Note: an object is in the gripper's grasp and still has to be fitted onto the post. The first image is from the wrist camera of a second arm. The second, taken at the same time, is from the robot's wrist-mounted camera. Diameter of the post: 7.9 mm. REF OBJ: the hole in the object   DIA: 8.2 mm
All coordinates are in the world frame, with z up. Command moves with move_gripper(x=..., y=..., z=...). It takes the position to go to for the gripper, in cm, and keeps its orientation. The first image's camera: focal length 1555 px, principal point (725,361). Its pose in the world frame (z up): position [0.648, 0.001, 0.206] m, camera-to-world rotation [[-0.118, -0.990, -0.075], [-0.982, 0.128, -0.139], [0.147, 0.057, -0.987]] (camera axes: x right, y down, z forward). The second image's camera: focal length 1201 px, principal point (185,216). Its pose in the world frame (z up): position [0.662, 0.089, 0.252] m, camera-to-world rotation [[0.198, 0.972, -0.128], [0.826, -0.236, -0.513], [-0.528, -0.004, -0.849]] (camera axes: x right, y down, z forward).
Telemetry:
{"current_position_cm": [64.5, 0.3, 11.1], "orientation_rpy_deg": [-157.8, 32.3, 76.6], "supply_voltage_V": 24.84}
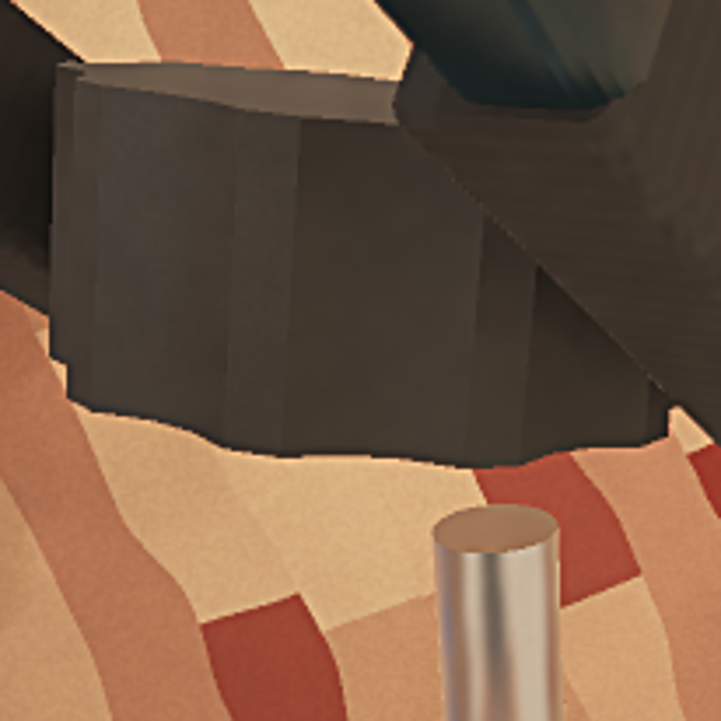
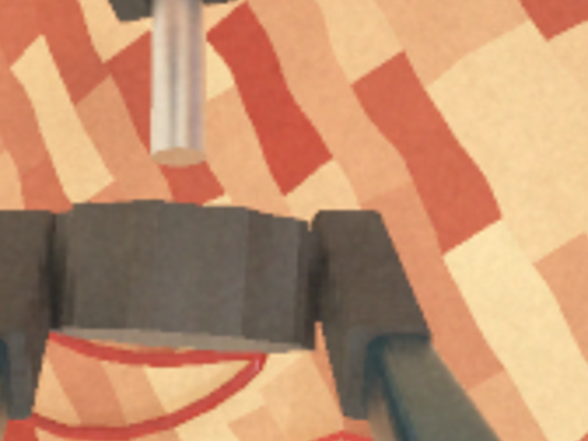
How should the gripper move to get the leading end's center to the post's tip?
move_gripper(x=63.4, y=-0.2, z=10.2)
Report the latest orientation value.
[-157.8, 32.3, 76.6]
